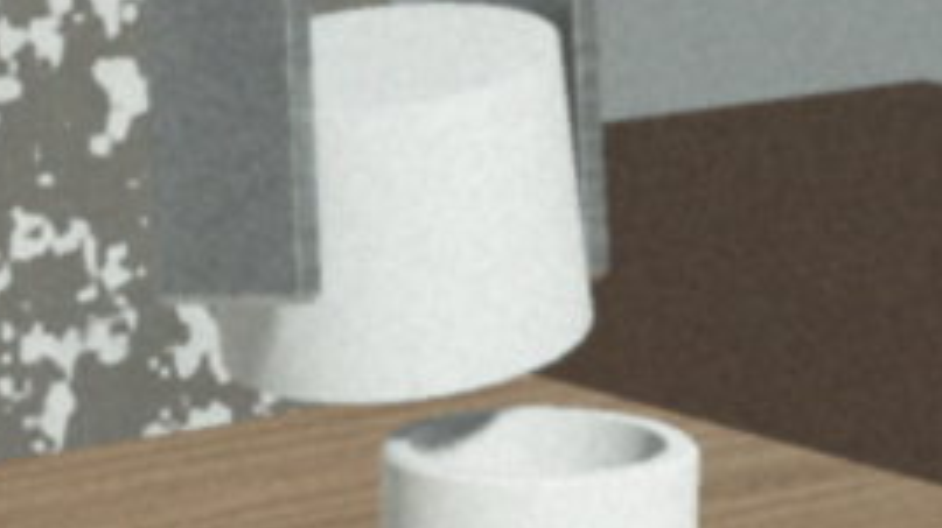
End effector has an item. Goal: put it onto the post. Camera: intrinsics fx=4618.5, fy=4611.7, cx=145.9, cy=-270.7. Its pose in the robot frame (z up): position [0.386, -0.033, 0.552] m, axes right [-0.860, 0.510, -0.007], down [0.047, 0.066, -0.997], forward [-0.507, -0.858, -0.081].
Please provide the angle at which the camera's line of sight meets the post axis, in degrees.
77 degrees

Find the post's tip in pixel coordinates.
(538, 442)

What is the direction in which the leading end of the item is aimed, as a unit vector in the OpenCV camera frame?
[0.13, 0.97, 0.19]

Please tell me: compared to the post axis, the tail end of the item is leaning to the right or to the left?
Left

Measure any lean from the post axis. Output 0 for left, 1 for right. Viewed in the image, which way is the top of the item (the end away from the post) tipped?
0

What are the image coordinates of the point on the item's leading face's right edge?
(591, 318)

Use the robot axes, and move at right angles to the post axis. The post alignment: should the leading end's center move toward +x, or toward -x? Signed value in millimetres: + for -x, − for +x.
5.0

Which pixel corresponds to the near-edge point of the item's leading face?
(405, 402)

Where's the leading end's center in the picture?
(405, 338)

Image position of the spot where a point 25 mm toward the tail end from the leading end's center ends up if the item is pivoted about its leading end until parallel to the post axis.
(404, 56)

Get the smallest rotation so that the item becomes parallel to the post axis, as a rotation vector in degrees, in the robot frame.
[2, -10, 0]

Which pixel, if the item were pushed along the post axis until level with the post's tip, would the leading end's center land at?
(405, 420)

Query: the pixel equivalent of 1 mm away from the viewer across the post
2.7

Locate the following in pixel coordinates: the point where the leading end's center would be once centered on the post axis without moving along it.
(538, 358)

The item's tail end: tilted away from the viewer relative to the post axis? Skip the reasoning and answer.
No

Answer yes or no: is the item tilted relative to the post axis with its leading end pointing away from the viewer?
Yes

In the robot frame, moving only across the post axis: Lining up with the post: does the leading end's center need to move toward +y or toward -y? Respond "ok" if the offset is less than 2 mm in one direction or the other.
+y

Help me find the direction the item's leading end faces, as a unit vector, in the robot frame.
[-0.17, -0.03, -0.99]

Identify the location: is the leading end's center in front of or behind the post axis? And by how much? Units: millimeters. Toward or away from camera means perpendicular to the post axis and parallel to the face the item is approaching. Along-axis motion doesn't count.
Behind, 7.9 mm

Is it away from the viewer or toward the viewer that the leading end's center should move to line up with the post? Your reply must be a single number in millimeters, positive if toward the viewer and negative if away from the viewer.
7.9

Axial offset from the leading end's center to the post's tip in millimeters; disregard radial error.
7.3 mm

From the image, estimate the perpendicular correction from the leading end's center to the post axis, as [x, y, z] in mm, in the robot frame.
[-5.0, 13.0, 0.0]

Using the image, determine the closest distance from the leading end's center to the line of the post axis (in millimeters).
13.9 mm
